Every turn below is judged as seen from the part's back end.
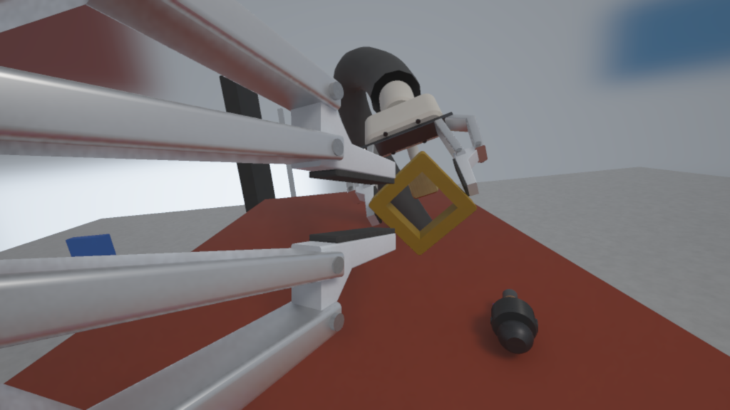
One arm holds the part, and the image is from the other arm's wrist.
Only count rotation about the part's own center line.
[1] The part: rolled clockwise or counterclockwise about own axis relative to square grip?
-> clockwise
